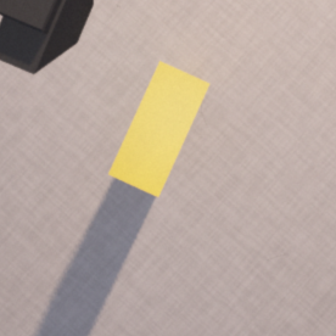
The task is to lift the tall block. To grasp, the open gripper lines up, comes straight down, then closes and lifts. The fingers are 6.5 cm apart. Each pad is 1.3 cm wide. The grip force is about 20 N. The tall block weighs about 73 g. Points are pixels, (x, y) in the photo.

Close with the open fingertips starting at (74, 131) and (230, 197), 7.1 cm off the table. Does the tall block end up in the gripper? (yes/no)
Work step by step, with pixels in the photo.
Way in: clear.
The fingers overlap it by 2.4 cm from their tips.
Width at the pads: 1.9 cm
Once gripped, the pads press on it head-on.
Weight: about 73 g
Center of mass: (163, 126), 1.4 cm horizontally from the middle of where it's gripped
The pads can hold that.
Answer: yes
